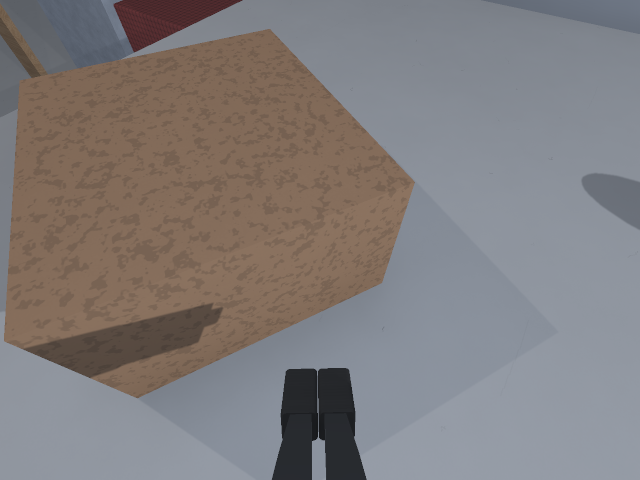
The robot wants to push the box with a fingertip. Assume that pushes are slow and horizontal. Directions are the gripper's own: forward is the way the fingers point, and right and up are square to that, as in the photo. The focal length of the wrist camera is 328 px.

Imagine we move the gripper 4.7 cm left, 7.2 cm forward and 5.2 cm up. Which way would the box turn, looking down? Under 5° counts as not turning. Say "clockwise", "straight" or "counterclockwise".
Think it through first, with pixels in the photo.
The push goes from [317, 381] to [210, 175].
In the photo, it goes mostly up.
The center of mass is at [212, 188]. Projected to the push's height, it's at [196, 143].
The push's line passes through the center of mass.
Pushing up, through the center of mass, slides it with almost no turn.
Answer: straight
